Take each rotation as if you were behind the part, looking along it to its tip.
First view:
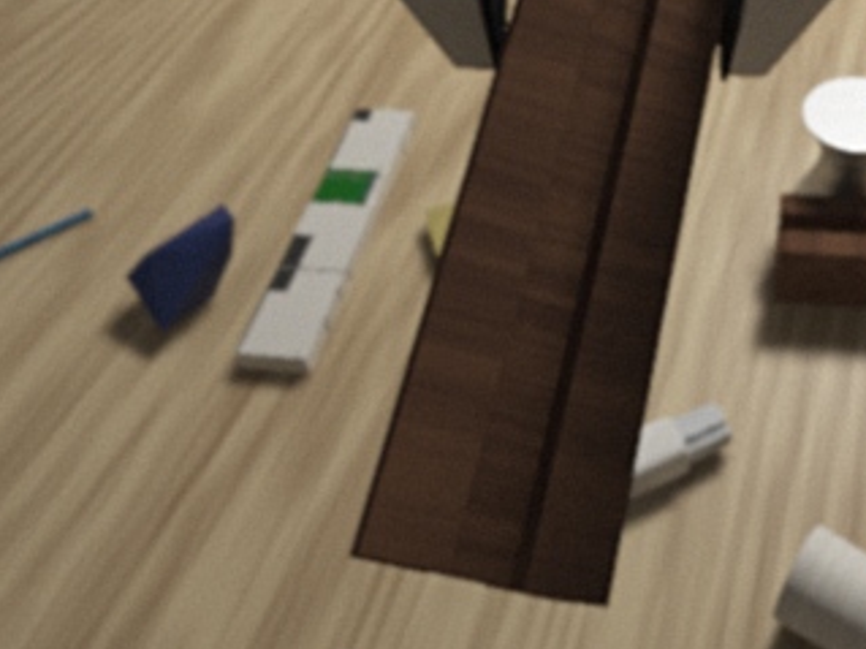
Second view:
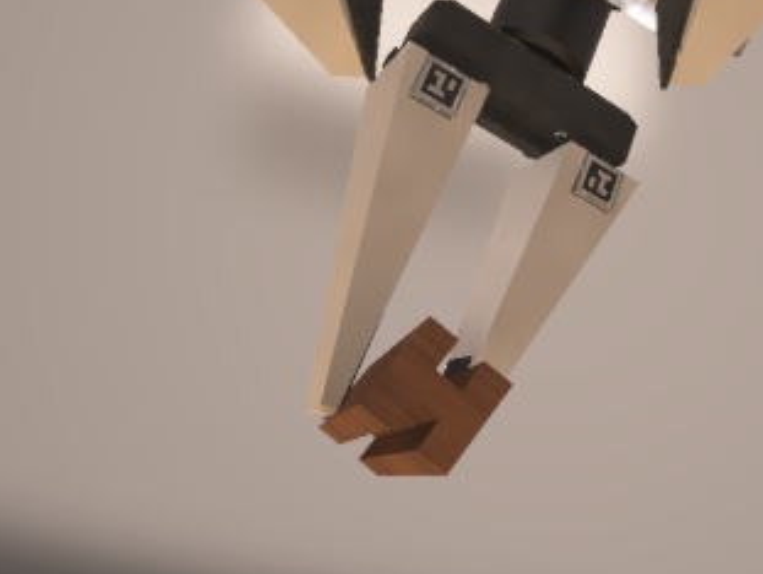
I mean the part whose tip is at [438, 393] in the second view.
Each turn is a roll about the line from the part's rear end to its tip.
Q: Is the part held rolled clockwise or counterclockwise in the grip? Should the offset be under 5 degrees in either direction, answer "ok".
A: counterclockwise
